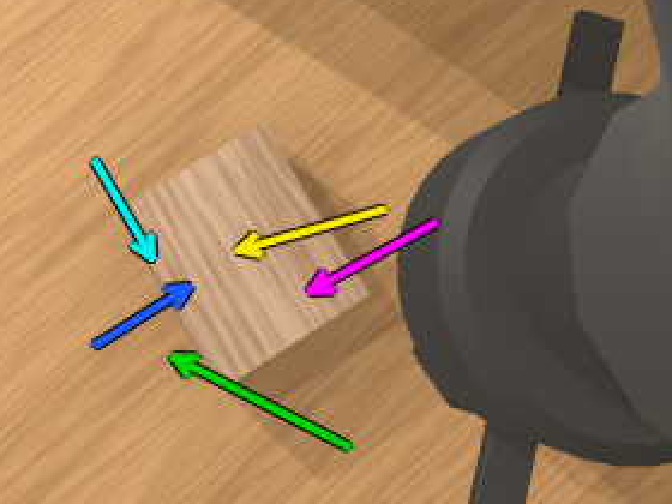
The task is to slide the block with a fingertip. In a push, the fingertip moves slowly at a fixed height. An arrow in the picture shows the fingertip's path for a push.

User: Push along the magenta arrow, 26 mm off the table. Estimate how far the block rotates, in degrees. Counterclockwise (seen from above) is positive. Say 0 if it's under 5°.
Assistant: -27

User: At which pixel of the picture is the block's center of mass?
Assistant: (238, 254)

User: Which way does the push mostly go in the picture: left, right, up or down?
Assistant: left

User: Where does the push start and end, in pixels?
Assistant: From (435, 223) to (310, 290)
